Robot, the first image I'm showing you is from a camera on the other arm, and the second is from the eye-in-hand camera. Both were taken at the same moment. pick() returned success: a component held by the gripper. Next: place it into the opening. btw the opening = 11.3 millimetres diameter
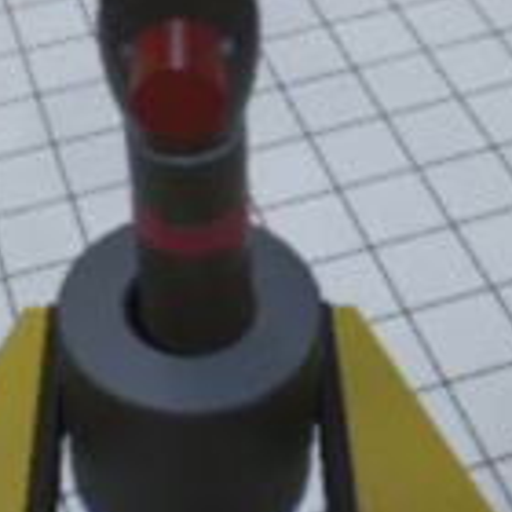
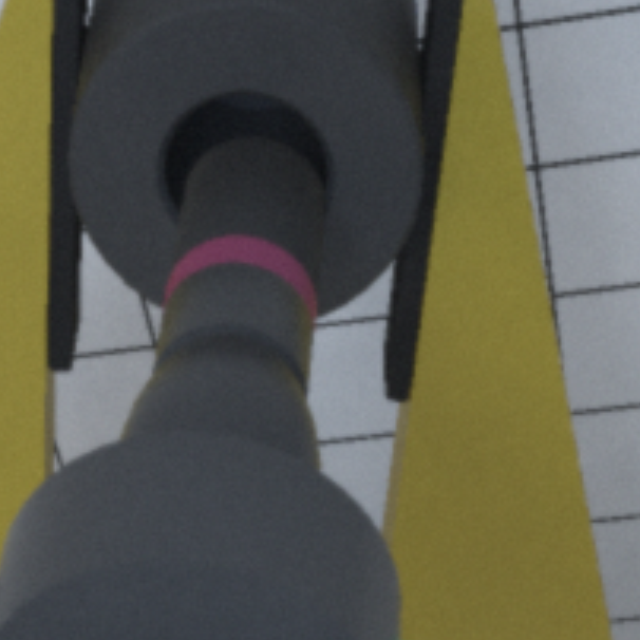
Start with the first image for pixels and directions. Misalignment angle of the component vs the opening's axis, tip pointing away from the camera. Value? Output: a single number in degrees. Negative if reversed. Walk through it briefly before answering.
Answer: Tip at (198, 314)
30 mm back along its center line: (180, 56)
If it were straight, that would be at (197, 56)
The difference has a component of 0.3 px farther from the camera
At about 8.29 px/mm, that's 0.3 / 8.29 = 0.0 mm
Its tail end leans asin(0.0 / 30) = 0° that way
Answer: 0
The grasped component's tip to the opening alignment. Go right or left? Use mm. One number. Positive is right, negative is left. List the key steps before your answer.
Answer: Tip at (198, 314), opening at (189, 303)
Gap along the axis ≈ 0.3 mm
Pushed straight in, it lands at (198, 316)
Its miss has a component of 8.7 px right
Scale that way ≈ 11.05 px/mm
Offset = 8.7 / 11.05 = 0.8 mm
Answer: -0.8
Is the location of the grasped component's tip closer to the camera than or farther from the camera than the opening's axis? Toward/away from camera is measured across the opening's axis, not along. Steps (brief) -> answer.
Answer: The first image: tip at (198, 314), opening at (189, 303)
The second image: tip at (255, 201), opening at (245, 177)
Let g be the gap along the axis, d the offset away from the first image's camera, and s the offset to the right in the first image
s ≈ 0.8 mm
In the first image it looks -0.9 mm out along the axis: 0.65 g + 0.76 d = -0.9
In the second image it looks 1.5 mm out along the axis: 0.48 g - 0.88 d + 0.02 s = 1.5
Solving: g = 0.4 mm, d = -1.5 mm
Answer: closer
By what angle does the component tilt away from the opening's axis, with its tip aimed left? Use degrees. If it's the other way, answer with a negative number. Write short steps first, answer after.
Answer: Tip at (198, 314)
30 mm back along its center line: (180, 56)
If it were straight, that would be at (197, 56)
The difference has a component of 16.4 px left
At about 13.09 px/mm, that's 16.4 / 13.09 = 1.3 mm
Its tail end leans asin(1.3 / 30) = 2° that way, so its tip points right
Answer: -2
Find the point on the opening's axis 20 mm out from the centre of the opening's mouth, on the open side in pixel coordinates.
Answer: (187, 142)
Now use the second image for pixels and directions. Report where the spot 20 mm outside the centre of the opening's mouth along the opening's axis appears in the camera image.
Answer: (235, 340)
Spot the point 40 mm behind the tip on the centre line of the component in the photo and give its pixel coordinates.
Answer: (206, 557)
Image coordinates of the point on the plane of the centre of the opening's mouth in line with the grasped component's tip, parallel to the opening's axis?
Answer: (255, 199)
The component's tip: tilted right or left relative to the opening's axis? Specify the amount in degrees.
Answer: right, 2°
